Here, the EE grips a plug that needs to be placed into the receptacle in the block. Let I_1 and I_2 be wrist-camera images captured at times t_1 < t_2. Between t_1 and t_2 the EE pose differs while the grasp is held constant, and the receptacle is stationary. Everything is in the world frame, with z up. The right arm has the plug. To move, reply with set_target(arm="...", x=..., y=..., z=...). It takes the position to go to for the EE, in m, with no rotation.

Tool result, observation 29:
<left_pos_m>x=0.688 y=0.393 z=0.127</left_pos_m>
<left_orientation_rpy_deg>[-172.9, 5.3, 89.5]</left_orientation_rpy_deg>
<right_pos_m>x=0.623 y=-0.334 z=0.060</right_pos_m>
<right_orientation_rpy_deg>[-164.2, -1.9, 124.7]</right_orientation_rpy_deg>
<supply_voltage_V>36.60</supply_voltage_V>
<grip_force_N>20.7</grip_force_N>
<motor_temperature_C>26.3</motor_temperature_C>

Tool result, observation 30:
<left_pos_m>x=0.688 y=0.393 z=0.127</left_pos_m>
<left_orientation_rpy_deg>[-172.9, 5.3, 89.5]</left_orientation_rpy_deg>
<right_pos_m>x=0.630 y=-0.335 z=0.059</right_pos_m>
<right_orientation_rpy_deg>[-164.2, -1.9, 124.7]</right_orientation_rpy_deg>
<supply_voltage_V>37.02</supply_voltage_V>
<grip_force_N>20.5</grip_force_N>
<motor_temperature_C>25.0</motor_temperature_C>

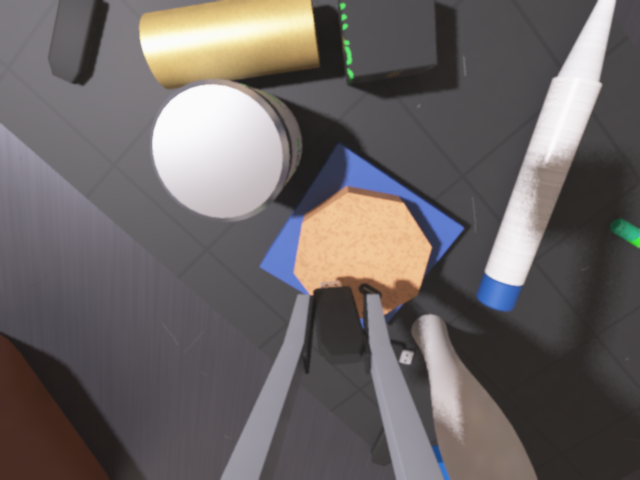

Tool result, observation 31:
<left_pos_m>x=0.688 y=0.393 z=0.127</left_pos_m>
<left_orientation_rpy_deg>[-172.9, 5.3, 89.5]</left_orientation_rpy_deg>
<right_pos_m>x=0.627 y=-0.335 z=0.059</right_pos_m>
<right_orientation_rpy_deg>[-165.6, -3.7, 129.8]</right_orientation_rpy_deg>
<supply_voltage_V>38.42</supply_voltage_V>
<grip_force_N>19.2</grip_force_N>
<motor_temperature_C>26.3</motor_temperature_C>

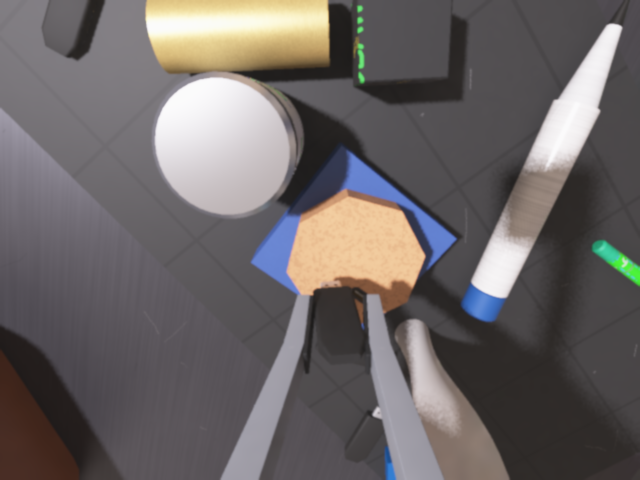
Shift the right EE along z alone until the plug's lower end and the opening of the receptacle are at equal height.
set_target(arm="right", x=0.627, y=-0.335, z=0.049)
